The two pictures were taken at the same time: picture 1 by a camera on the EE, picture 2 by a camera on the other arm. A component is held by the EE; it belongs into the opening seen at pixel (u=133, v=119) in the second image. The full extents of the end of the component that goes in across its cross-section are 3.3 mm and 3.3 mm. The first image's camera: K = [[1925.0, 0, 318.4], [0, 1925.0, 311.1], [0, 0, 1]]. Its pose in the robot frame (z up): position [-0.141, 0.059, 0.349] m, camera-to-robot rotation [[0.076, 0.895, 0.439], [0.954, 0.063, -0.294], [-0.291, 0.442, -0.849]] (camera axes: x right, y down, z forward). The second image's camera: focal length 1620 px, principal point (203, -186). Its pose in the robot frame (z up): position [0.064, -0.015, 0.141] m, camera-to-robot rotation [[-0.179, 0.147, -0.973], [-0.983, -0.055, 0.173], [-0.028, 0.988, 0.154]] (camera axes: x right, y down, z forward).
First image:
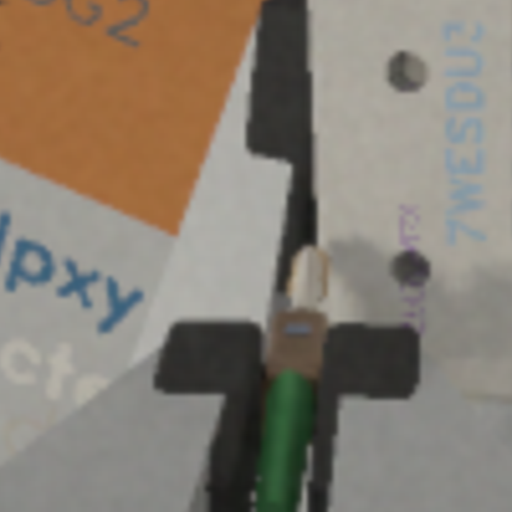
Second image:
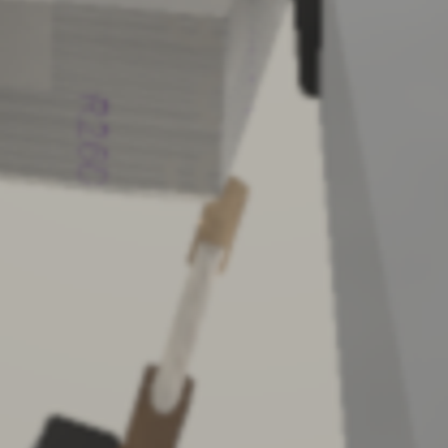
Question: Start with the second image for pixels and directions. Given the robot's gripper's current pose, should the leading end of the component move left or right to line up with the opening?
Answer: Left
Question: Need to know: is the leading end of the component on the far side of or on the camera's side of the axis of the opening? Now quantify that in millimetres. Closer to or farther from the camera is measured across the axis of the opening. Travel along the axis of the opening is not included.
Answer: 1 mm to the far side
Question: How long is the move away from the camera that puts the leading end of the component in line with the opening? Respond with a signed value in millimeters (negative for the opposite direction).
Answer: -1
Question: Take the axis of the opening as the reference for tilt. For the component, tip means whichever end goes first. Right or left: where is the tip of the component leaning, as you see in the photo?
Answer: right
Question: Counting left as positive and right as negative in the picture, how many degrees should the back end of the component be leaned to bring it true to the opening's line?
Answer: -14°
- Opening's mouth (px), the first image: (411, 269)
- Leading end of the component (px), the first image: (312, 263)
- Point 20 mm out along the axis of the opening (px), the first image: (355, 339)
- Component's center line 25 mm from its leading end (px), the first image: (298, 357)
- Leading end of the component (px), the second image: (230, 185)
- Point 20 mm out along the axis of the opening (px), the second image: (131, 328)
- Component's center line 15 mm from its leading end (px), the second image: (185, 330)
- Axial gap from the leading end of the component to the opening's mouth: 6 mm
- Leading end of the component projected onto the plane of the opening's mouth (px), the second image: (232, 117)
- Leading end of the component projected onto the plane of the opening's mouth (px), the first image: (331, 243)
